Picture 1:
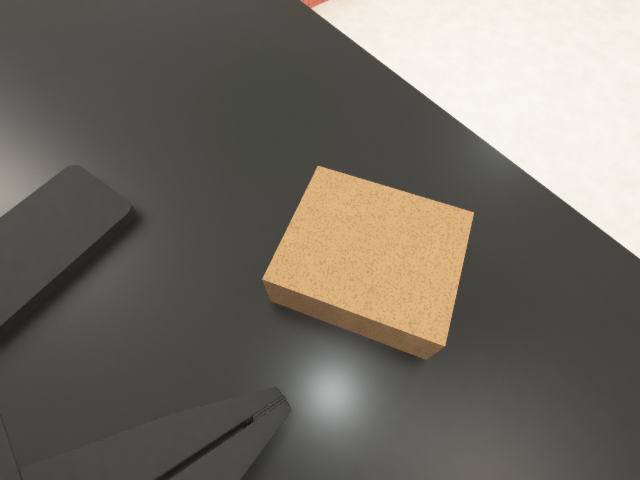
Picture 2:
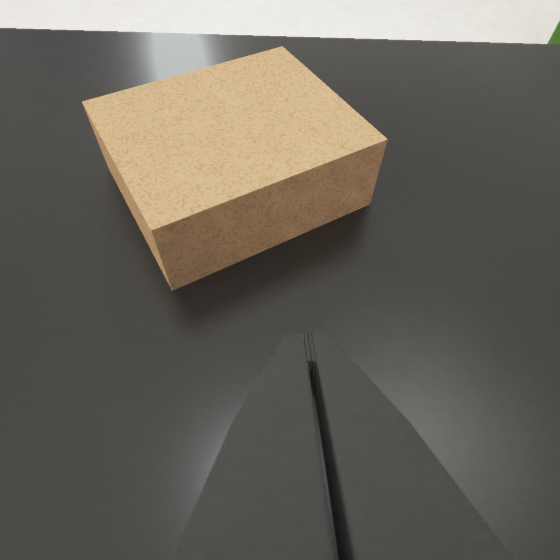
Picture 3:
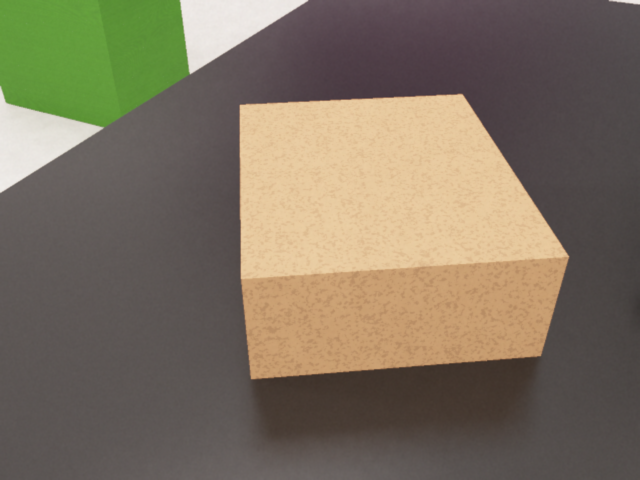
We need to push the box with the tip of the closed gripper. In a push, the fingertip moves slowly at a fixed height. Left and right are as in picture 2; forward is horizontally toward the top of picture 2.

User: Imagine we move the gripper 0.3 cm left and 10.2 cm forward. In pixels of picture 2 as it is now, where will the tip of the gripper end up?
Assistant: [293, 165]

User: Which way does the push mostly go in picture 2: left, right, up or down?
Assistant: up

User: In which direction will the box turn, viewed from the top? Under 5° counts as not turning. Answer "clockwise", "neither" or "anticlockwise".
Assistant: anticlockwise
